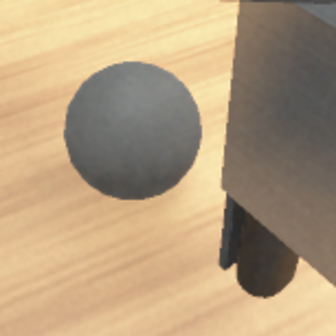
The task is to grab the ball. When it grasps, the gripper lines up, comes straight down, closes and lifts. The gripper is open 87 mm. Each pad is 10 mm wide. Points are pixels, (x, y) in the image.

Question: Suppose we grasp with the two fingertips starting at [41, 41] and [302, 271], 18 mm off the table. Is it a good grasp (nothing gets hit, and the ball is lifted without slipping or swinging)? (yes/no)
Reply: yes
